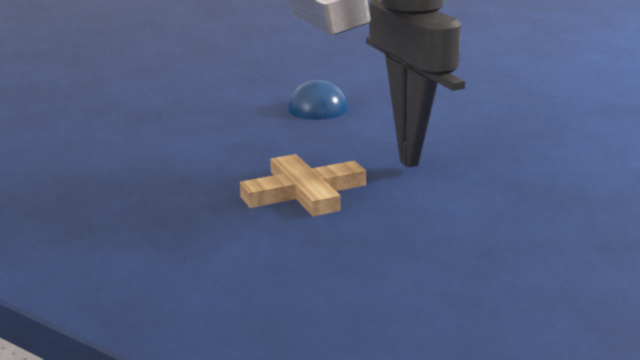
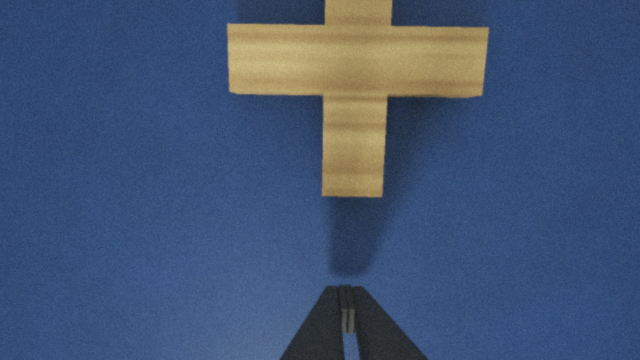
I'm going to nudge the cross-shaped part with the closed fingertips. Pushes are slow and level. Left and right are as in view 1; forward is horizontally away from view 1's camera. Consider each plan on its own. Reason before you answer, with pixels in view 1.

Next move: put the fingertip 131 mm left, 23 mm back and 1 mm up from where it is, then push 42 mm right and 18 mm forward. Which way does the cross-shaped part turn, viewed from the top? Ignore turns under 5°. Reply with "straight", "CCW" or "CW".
Center of mass: [303, 183]
Path: [237, 178] to [294, 168]
Looking along the push, its line passes 29 mm left of the center of mass.
Pushing on the left turns it clockwise.
Answer: CW

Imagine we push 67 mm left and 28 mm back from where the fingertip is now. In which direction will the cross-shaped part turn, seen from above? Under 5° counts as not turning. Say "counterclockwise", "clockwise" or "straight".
Center of mass: [303, 183]
Path: [409, 164] to [322, 181]
Looking along the push, its line passes 1 mm left of the center of mass.
That leaves almost no lever to turn it.
Answer: straight

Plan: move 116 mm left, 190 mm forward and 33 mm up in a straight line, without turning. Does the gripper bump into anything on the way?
Path of the gripper's tip: [409, 164] to [269, 56]
Height above the table: 5 mm to 39 mm
Nothing is in the way.
Answer: No.

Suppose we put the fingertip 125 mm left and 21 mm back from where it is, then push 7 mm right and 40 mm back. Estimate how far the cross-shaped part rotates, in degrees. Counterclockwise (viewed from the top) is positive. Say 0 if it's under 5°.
Center of mass: [303, 183]
Path: [245, 178] to [251, 200]
Looking along the push, its line passes 41 mm right of the center of mass.
Pushing on the right turns it counterclockwise.
Answer: 29

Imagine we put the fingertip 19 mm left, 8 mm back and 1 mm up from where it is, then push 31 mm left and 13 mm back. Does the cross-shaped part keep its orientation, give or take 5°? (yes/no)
Center of mass: [303, 183]
Path: [385, 168] to [345, 175]
Looking along the push, its line passes 1 mm left of the center of mass.
That leaves almost no lever to turn it.
Answer: yes

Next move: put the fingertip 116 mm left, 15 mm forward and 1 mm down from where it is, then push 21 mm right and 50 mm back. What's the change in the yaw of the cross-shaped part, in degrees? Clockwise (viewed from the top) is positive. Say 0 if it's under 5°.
Center of mass: [303, 183]
Path: [260, 160] to [285, 186]
Looking along the push, its line passes 13 mm right of the center of mass.
Pushing on the right turns it counterclockwise.
Answer: -20
